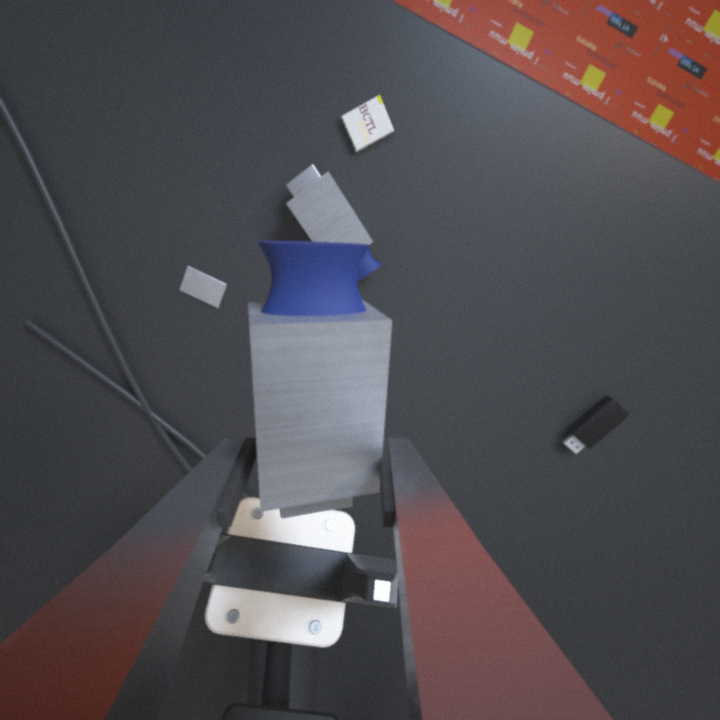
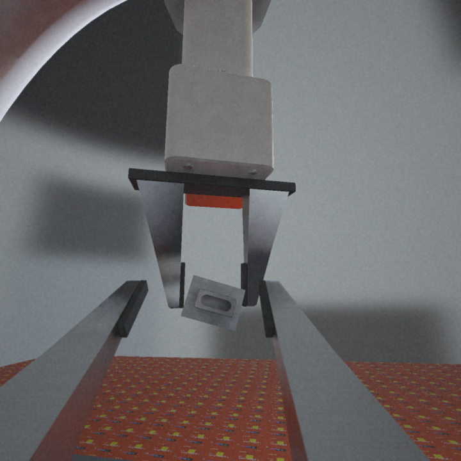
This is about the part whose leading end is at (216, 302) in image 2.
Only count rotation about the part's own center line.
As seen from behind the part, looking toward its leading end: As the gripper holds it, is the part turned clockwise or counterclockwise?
Counterclockwise
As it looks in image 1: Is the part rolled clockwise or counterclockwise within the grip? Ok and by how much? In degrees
16 degrees counterclockwise
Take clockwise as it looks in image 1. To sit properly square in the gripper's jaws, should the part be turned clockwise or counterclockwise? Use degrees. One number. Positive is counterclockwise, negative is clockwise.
-16
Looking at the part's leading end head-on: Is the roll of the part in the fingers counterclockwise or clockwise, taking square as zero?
Clockwise
